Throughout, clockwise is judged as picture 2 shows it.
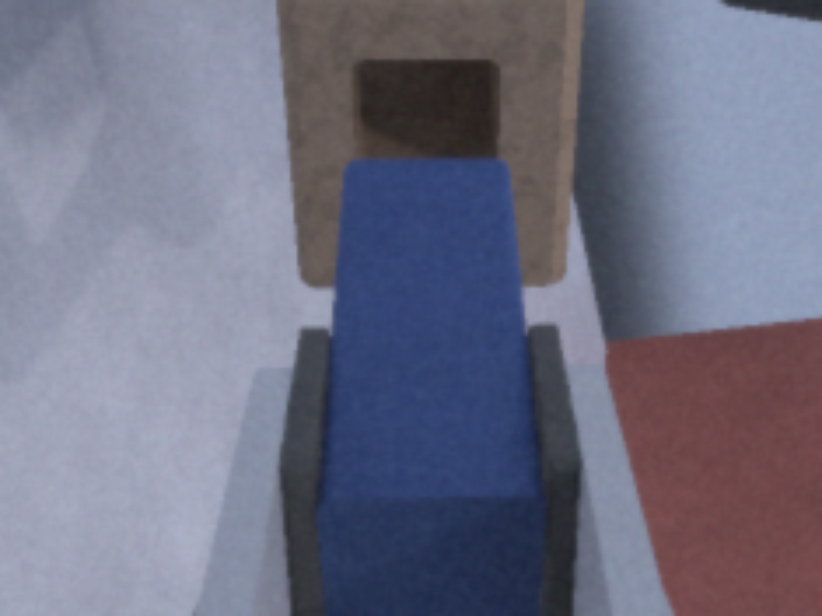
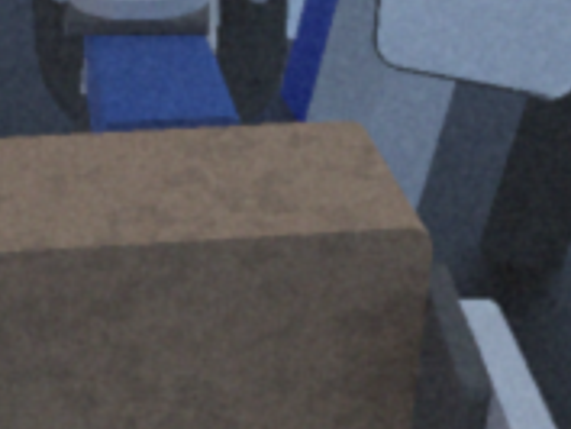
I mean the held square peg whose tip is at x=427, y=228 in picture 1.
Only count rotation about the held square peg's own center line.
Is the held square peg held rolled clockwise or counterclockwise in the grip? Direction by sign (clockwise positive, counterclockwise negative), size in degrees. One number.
0
